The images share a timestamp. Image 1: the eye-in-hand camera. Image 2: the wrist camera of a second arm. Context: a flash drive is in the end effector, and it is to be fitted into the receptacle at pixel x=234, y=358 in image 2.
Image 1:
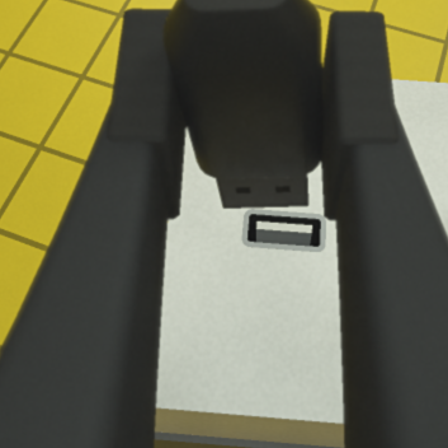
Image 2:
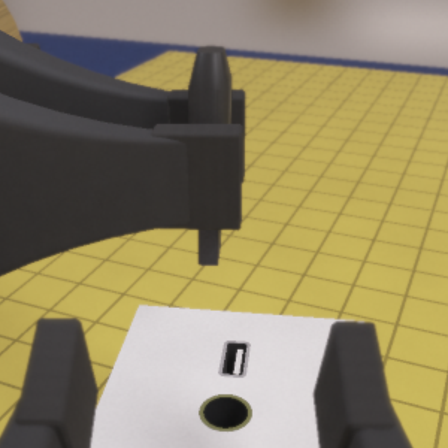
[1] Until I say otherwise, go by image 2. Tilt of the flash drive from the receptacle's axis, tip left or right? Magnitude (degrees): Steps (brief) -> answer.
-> Tip at [210, 254]
30 mm back along its center line: [210, 120]
If it were straight, that would be at [208, 124]
The difference has a component of 1.8 px right
At about 4.92 px/mm, that's 1.8 / 4.92 = 0.4 mm
Its tail end leans asin(0.4 / 30) = 1° that way, so its tip points left
Answer: left, 1°
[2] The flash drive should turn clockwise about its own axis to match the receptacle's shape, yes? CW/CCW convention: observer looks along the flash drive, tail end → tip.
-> yes
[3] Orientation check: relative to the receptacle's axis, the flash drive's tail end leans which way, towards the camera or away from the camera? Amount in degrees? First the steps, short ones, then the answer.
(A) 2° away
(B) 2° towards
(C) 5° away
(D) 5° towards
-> If it were straight, the flash drive would be seen about 60° from end-on
It's seen about 65° from end-on
Its tail end leans 65 - 60 = 5° away from the camera, so its tip points towards the camera
Answer: C
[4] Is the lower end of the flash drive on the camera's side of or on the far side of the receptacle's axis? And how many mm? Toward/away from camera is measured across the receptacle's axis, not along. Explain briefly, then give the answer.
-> Image 2: tip at [210, 254], receptacle at [234, 358]
Image 1: tip at [265, 193], receptacle at [284, 230]
Let g be the gap along the axis, d the offset away from image 2's camera, and s the offset to the right in image 2
s ≈ -6.0 mm
In image 2 it looks 23.7 mm out along the axis: 0.78 g + 0.63 d + 0.02 s = 23.7
In image 1 it looks -3.1 mm across the axis (right is positive): -0.99 d - 0.16 s = -3.1
Solving: g = 27.2 mm, d = 4.1 mm
Answer: far side, 4.1 mm
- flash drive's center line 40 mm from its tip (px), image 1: [239, 12]
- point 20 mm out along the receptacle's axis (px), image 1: [289, 177]
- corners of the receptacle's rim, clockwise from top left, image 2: [227, 342], [247, 344], [242, 375], [221, 373]
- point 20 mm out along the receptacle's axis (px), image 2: [236, 291]
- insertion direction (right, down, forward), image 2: [0.01, 0.81, 0.58]
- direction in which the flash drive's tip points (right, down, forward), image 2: [0.00, 0.86, 0.51]
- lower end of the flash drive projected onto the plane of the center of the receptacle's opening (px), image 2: [211, 348]
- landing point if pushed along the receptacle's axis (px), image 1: [262, 265]
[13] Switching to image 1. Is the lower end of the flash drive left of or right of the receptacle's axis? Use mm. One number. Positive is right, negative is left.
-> -3.3
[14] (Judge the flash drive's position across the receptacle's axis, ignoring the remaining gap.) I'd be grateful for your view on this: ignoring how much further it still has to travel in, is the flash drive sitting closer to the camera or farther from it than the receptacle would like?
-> closer
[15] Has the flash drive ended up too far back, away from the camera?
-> No
